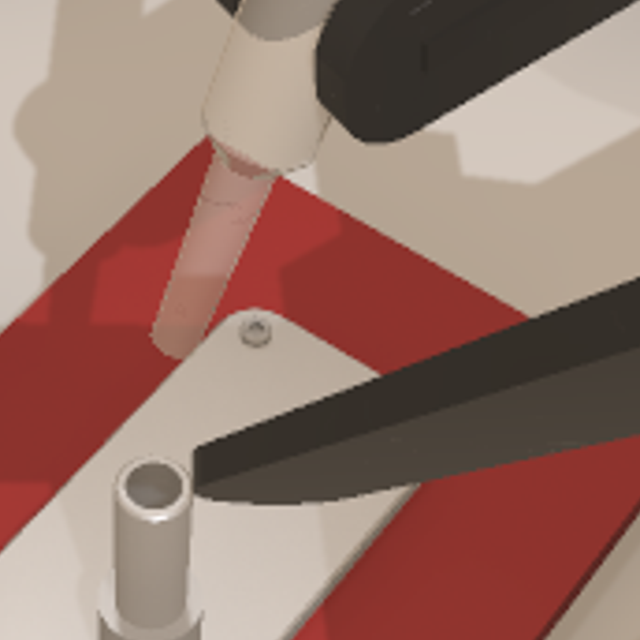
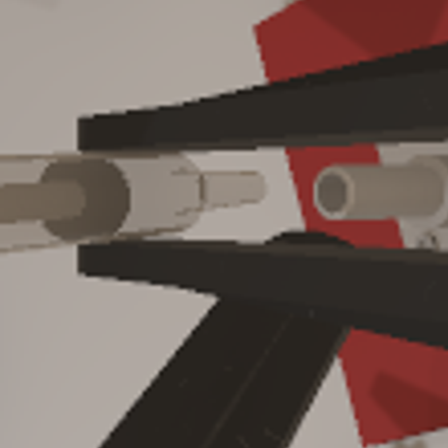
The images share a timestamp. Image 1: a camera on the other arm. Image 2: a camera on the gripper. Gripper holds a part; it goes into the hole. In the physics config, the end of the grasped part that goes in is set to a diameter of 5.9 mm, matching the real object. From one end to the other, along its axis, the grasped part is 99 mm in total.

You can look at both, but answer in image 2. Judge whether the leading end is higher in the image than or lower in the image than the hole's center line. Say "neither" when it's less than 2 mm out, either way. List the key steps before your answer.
Leading end at [252, 186], hole at [331, 193]
Gap along the axis ≈ 20.7 mm
Pushed straight in, it lands at [345, 185]
Its miss has a component of 7.3 px toward the top of the picture
Scale that way ≈ 6.35 px/mm
Offset = 7.3 / 6.35 = 1.1 mm
Final answer: neither
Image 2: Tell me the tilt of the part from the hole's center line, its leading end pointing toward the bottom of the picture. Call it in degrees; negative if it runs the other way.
-2
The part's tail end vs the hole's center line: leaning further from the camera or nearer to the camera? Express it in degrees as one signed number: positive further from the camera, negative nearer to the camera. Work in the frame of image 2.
-19
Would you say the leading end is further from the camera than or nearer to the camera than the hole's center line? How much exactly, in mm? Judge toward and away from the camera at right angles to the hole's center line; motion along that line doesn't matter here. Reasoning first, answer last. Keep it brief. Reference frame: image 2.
Image 2: leading end at [252, 186], hole at [331, 193]
Image 1: leading end at [173, 341], hole at [153, 485]
Let g be the gap along the axis, d the offset away from image 2's camera, and s the offset downward in image 2
s ≈ -1.2 mm
In image 2 it looks 11.6 mm out along the axis: 0.66 g + 0.75 d = 11.6
In image 1 it looks 14.2 mm out along the axis: 0.58 g - 0.48 d - 0.66 s = 14.2
Solving: g = 20.8 mm, d = -2.8 mm
Final answer: 2.8 mm nearer
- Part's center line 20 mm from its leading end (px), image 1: [240, 176]
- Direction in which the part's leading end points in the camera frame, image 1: [-0.31, 0.59, 0.74]
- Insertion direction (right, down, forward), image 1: [-0.04, 0.47, 0.88]
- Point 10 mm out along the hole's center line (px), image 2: [288, 194]
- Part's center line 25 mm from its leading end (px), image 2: [169, 192]
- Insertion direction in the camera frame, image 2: [0.78, 0.01, 0.63]
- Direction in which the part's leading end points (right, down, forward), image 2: [0.54, -0.01, 0.84]
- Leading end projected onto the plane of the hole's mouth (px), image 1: [168, 467]
